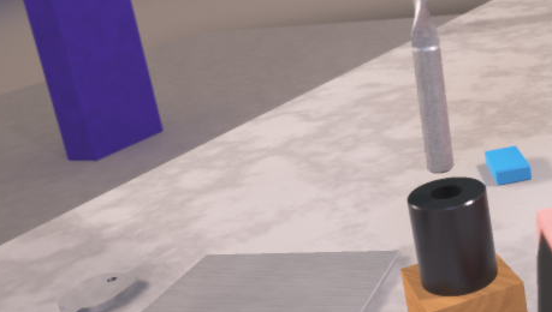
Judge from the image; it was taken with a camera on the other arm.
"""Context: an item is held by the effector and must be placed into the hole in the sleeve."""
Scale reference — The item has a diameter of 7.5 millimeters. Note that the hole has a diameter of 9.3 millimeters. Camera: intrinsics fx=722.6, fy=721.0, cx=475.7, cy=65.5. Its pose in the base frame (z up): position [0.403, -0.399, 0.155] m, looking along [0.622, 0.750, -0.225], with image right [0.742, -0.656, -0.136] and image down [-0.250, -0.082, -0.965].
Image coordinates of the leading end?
[440, 169]
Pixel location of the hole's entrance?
[446, 192]
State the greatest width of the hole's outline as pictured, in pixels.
33 px
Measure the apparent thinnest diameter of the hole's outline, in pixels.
13 px
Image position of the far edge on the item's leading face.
[440, 165]
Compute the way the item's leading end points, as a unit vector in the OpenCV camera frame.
[0.10, 0.96, 0.25]
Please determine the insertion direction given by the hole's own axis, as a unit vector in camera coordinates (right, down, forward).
[0.14, 0.96, 0.22]
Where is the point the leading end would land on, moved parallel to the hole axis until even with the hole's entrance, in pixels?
[445, 196]
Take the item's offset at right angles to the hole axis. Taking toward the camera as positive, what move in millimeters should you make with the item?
-3.0 mm
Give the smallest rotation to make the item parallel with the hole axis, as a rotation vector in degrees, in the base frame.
[-2, -1, 0]
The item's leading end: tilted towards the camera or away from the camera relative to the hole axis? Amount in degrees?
away, 2°
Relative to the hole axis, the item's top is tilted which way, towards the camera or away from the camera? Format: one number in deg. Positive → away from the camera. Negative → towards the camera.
-2
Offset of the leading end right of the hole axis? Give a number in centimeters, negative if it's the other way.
-0.06
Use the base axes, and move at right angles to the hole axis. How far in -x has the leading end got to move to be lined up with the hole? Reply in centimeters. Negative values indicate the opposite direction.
-0.22
